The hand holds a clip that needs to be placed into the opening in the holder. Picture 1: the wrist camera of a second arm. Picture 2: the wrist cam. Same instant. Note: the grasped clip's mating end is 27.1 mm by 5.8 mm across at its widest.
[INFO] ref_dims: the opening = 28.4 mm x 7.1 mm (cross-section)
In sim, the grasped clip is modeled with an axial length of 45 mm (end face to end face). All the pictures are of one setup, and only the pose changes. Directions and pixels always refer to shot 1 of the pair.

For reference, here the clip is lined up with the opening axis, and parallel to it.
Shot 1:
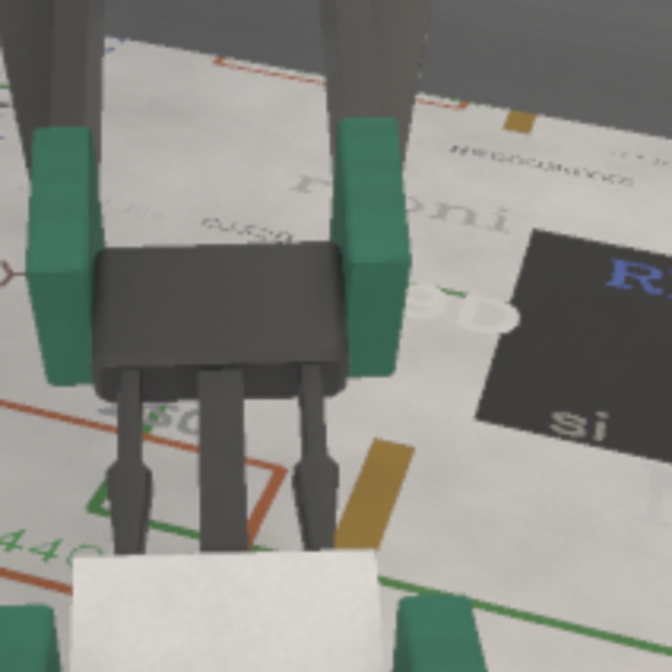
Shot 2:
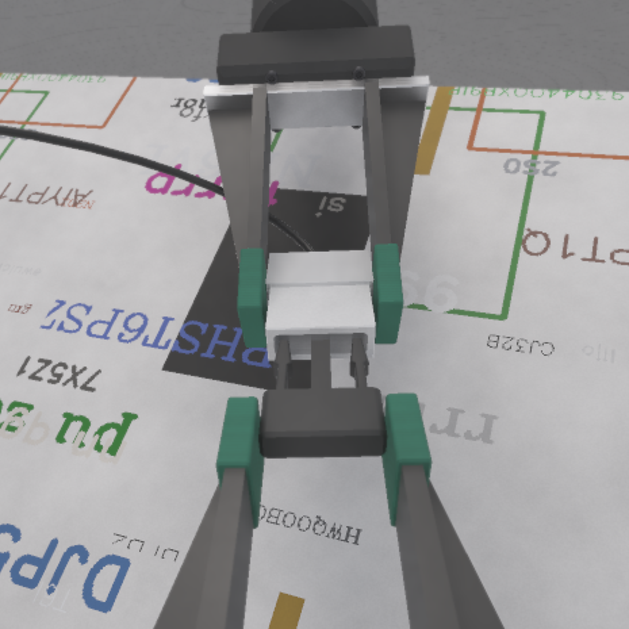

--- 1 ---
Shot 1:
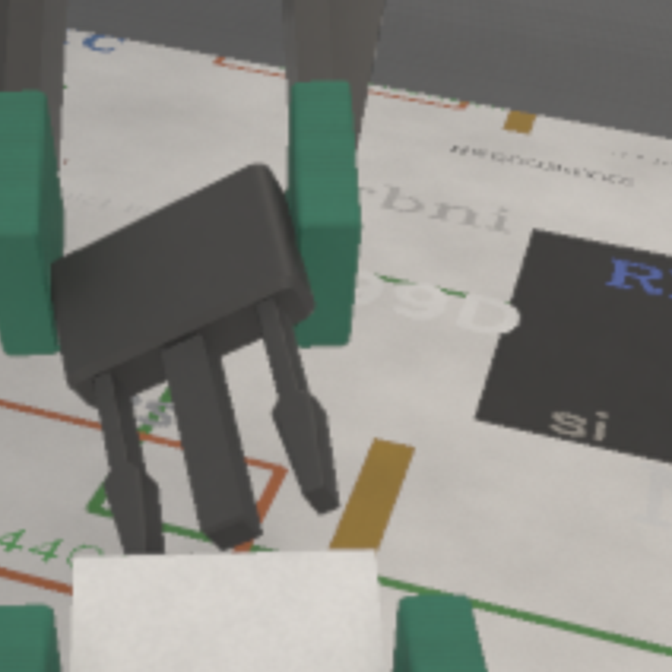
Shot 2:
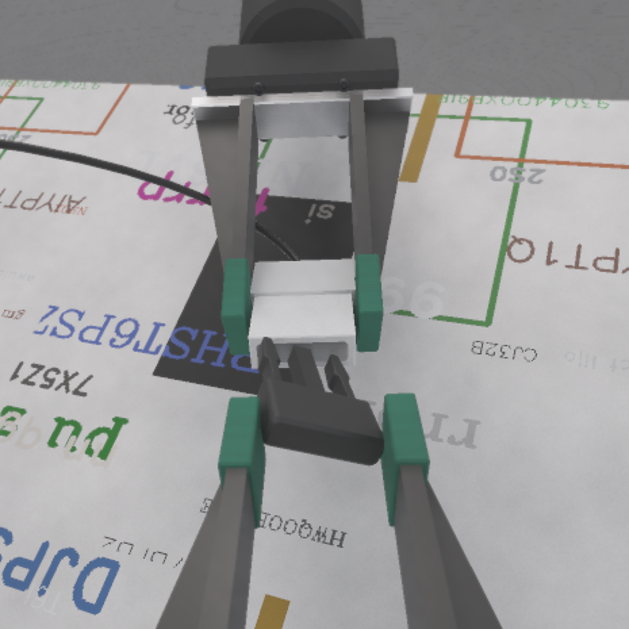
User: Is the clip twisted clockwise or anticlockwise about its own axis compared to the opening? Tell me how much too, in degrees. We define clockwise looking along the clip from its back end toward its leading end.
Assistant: 23 degrees clockwise
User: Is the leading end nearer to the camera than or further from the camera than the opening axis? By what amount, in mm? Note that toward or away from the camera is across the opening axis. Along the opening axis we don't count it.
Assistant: 2.1 mm nearer
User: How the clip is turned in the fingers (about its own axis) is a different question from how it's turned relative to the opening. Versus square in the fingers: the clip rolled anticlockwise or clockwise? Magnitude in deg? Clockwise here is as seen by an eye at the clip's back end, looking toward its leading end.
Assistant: 23 degrees clockwise

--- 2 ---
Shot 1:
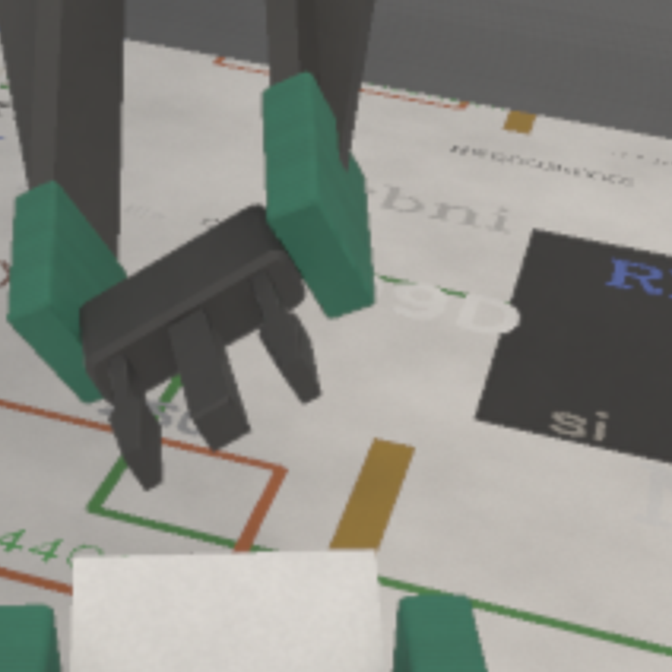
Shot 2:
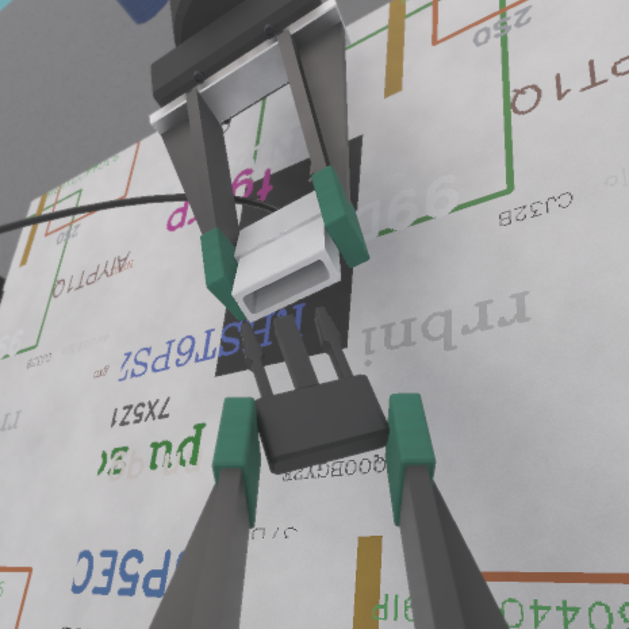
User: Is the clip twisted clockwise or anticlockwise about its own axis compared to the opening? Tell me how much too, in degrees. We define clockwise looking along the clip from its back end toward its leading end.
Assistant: 25 degrees clockwise
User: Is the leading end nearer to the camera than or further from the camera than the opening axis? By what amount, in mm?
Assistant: 0.0 mm
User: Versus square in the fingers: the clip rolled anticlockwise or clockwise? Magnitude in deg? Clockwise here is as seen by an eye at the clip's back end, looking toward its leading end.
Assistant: 3 degrees clockwise
